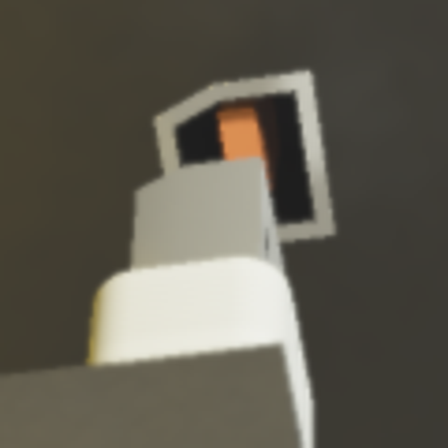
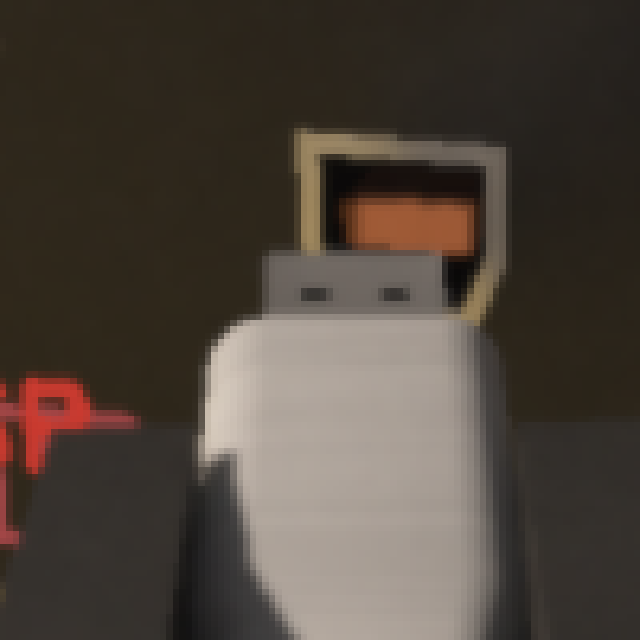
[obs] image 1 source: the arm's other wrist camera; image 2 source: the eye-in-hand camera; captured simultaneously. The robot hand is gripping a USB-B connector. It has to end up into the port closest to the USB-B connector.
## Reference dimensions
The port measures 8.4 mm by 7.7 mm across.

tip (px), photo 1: (209, 219)
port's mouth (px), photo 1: (243, 164)
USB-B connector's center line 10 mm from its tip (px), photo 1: (205, 328)
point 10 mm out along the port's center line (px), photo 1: (231, 223)
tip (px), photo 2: (354, 325)
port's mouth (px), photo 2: (403, 233)
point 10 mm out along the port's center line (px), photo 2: (347, 307)
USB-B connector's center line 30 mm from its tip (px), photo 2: (358, 597)
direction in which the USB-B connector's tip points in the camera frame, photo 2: [0.00, -0.37, 0.93]
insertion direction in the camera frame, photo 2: [0.27, -0.37, 0.89]
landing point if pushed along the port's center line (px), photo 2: (403, 259)
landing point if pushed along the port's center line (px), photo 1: (221, 167)
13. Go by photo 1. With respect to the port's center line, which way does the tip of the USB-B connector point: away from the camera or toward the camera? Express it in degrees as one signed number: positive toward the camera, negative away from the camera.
14.6
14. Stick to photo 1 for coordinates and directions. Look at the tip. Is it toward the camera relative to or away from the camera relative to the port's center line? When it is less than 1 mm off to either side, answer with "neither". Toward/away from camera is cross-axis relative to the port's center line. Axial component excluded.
neither
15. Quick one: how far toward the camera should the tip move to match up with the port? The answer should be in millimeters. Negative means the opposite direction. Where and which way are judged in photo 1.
0.5
